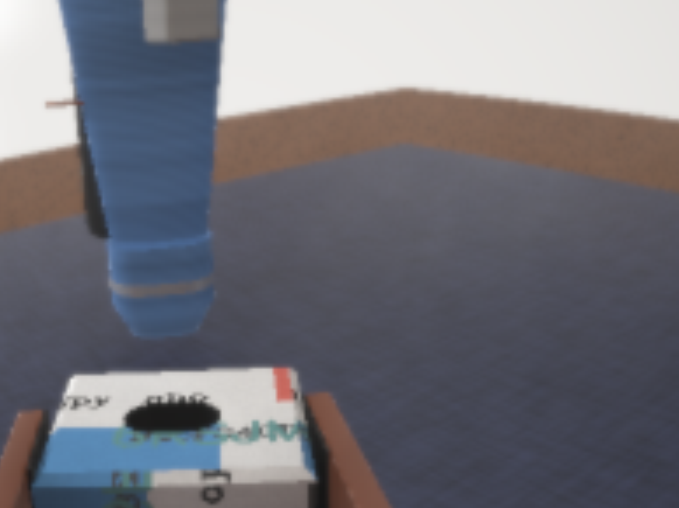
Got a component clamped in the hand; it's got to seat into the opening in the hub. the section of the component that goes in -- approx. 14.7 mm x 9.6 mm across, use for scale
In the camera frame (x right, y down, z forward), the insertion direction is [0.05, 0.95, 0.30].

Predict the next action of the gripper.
Tilt the component's tail end 3.0° farther from the camera, pivoting on its tip. Roll it 7.6° clockwise, as seen from its tail end. Move the component 4.5 mm farther from the camera. Then push it straight in.
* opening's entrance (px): (172, 416)
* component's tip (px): (165, 327)
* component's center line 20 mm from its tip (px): (156, 194)
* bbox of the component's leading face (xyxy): [131, 317, 200, 338]
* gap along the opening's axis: 16.9 mm
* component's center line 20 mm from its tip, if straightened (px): (156, 192)
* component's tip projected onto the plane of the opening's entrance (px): (173, 430)
